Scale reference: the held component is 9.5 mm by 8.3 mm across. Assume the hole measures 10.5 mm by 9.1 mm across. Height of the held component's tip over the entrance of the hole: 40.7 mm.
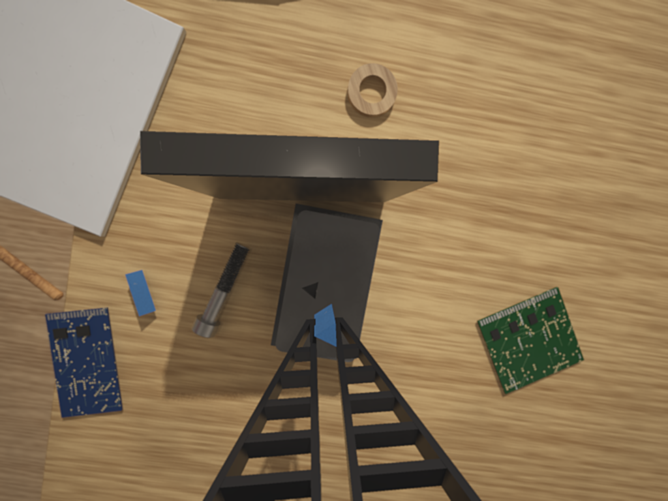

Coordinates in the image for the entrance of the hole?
(311, 289)

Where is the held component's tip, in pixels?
(326, 314)

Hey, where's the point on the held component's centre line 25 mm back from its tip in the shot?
(328, 333)

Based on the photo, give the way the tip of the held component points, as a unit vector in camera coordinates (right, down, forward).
[-0.06, -0.10, 0.99]

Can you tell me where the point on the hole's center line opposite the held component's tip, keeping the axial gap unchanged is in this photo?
(310, 306)

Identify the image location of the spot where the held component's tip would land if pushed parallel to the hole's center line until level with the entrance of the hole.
(323, 296)

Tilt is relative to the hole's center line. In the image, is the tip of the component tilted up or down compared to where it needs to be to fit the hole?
up

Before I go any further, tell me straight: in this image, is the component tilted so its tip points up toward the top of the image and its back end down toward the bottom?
Yes

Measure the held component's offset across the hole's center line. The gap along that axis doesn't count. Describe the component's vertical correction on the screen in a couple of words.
Move it up

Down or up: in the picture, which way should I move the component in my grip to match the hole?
up

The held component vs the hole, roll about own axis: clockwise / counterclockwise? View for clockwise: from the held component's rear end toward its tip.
Counterclockwise

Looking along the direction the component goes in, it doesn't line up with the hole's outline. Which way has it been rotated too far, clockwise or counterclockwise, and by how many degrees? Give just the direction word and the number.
counterclockwise 13

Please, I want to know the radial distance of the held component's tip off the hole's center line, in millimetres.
8.1 mm
